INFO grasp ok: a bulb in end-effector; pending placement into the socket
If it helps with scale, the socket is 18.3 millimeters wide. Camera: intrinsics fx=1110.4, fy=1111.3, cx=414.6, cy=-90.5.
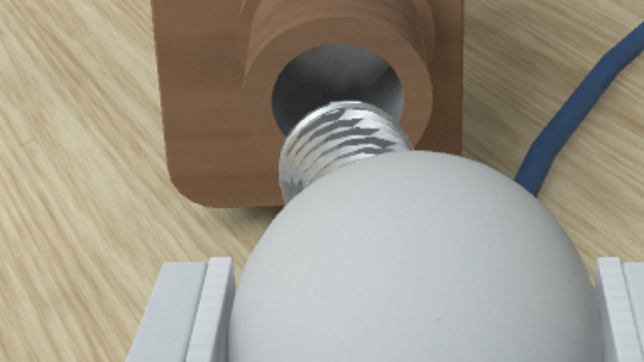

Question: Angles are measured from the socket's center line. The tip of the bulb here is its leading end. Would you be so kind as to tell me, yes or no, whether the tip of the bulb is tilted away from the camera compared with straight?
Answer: Yes
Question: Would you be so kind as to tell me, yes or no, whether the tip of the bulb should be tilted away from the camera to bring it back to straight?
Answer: No
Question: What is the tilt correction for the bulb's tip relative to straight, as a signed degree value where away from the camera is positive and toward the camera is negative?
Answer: -7.6°
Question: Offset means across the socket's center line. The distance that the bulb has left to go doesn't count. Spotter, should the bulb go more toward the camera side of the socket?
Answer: No
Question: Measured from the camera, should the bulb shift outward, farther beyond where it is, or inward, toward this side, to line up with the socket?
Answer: Outward
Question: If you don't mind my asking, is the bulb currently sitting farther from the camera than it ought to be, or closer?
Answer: closer
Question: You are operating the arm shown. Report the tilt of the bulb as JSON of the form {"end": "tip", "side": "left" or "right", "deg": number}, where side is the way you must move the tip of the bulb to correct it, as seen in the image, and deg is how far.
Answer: {"end": "tip", "side": "right", "deg": 9.6}
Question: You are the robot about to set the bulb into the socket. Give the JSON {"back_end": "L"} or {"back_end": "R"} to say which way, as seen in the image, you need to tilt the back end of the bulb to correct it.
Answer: {"back_end": "L"}
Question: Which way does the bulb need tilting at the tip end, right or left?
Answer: Right
